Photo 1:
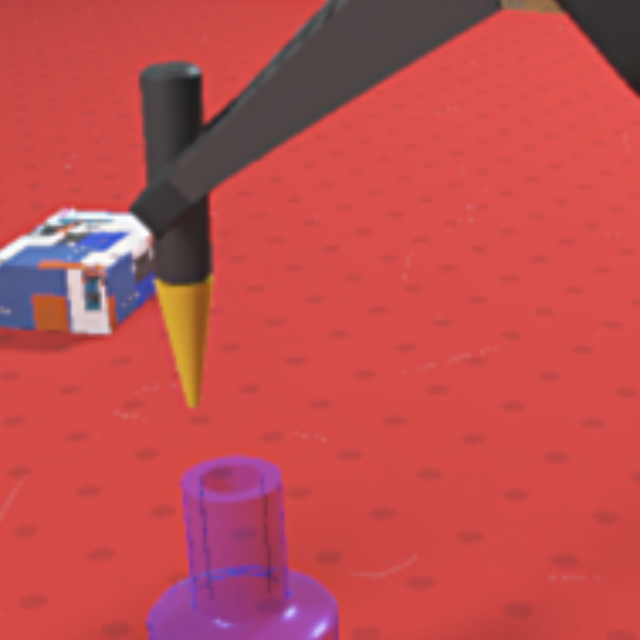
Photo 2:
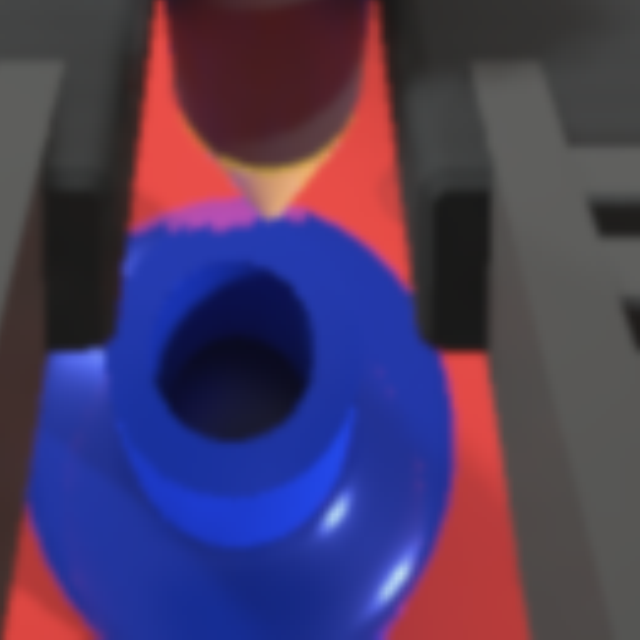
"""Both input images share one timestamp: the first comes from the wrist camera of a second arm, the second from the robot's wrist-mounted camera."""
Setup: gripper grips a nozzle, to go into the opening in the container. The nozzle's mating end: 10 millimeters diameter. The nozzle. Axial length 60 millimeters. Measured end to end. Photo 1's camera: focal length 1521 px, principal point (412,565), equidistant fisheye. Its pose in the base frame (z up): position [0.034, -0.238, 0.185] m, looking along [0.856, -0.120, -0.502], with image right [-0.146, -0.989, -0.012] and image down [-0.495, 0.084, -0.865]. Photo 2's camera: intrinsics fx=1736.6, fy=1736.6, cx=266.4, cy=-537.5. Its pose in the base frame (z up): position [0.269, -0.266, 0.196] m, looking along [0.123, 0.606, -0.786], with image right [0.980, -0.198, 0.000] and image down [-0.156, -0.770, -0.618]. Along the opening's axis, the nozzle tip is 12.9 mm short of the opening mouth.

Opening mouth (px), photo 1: (231,478)
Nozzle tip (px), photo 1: (194,405)
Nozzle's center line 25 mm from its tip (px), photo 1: (183,269)
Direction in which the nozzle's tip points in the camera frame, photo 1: [0.01, 0.86, 0.50]
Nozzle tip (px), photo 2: (268,201)
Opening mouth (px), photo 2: (233,349)
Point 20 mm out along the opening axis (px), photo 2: (227,275)
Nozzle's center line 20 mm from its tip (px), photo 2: (267,98)
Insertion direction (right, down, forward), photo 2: [0.00, 0.62, 0.79]
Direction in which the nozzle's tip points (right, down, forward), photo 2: [0.00, 0.62, 0.79]
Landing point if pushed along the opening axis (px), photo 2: (268,254)
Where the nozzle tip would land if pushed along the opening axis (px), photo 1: (199,472)
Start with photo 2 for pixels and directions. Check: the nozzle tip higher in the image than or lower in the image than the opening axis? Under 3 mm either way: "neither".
Higher
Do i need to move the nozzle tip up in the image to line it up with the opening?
No
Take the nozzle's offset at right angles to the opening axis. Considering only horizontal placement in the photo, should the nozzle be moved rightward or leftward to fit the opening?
It should be moved leftward.
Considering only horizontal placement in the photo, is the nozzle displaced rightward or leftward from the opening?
It's displaced rightward.
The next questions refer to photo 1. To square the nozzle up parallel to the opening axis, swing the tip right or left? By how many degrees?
0°
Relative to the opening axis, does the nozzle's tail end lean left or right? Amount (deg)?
0°
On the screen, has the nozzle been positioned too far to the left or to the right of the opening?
It has been positioned too far to the left.
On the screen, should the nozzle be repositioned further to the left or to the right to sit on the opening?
It should be repositioned further to the right.
